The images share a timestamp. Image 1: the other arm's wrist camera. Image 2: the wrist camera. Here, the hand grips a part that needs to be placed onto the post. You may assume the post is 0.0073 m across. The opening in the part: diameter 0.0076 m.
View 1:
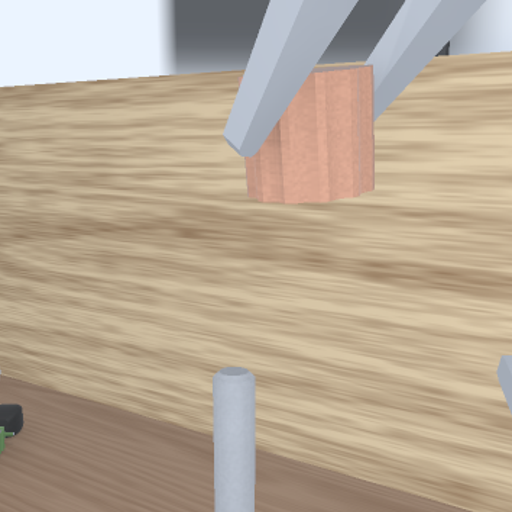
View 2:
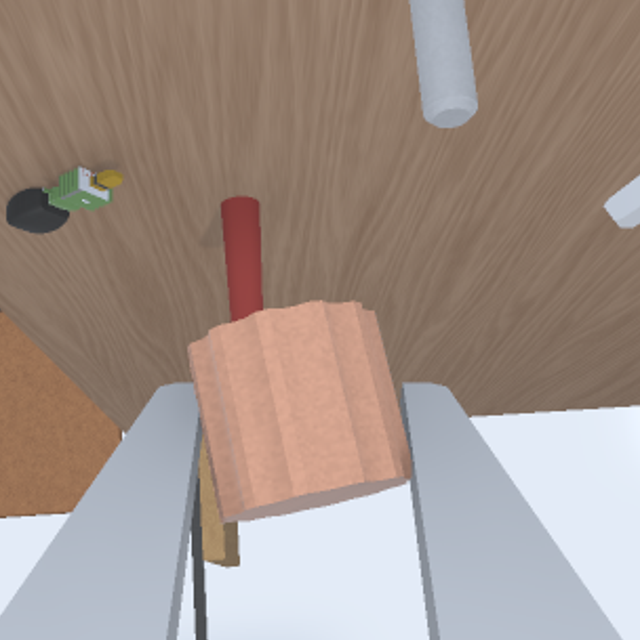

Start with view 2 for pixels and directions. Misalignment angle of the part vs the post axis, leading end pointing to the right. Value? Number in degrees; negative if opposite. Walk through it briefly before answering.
Leading end at [281, 336]
20 mm back along its center line: [316, 493]
If it were straight, that would be at [292, 497]
The difference has a component of 23.7 px to the right
At about 8.38 px/mm, that's 23.7 / 8.38 = 2.8 mm
Its tail end leans asin(2.8 / 20) = 8° that way, so its leading end points to the left
Answer: -8
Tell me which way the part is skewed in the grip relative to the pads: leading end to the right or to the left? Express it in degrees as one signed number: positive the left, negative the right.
12
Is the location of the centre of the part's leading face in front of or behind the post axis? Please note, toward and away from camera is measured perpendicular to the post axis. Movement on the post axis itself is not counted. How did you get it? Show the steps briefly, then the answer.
View 2: leading end at [281, 336], post at [451, 118]
View 1: leading end at [311, 190], post at [233, 371]
Let g be the gap along the axis, d the offset away from view 2's camera, and s the offset to the right in view 2
s ≈ -24.5 mm
In view 2 it looks 22.0 mm out along the axis: 0.87 g + 0.49 d + 0.06 s = 22.0
In view 1 it looks 14.7 mm across the axis (right is positive): -0.89 d - 0.47 s = 14.7
Solving: g = 29.0 mm, d = -3.6 mm
Answer: In front
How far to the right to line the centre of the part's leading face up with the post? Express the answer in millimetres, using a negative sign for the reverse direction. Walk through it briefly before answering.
Leading end at [281, 336], post at [451, 118]
Gap along the axis ≈ 29.0 mm
Pushed straight on, it lands at [266, 127]
Its miss has a component of 184.9 px to the left
Scale that way ≈ 7.55 px/mm
Offset = 184.9 / 7.55 = 24.5 mm
Answer: 24.5
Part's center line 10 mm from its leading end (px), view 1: [308, 134]
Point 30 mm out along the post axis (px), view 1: [232, 191]
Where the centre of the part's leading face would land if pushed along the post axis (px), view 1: [307, 339]
